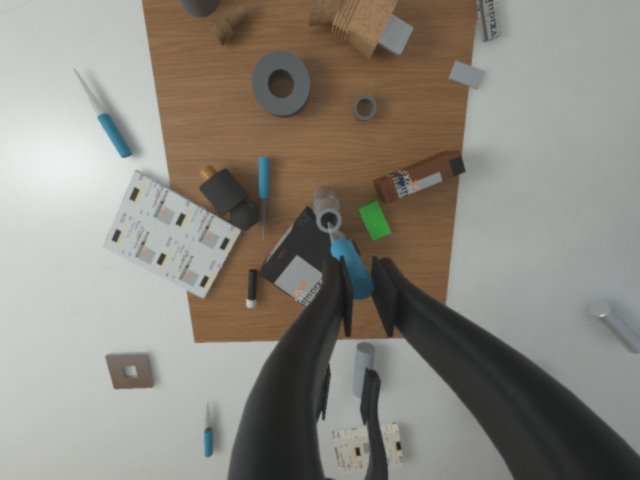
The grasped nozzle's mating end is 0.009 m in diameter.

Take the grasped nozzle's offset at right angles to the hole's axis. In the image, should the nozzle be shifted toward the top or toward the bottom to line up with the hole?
Toward the top
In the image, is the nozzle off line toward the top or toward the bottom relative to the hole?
Toward the bottom
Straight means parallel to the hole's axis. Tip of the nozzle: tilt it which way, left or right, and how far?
5.8° to the right
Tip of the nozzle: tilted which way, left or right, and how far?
5.8° to the left
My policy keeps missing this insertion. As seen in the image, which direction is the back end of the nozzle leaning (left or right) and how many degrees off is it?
Right, 5.8 degrees
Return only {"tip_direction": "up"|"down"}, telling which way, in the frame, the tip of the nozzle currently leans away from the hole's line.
{"tip_direction": "up"}
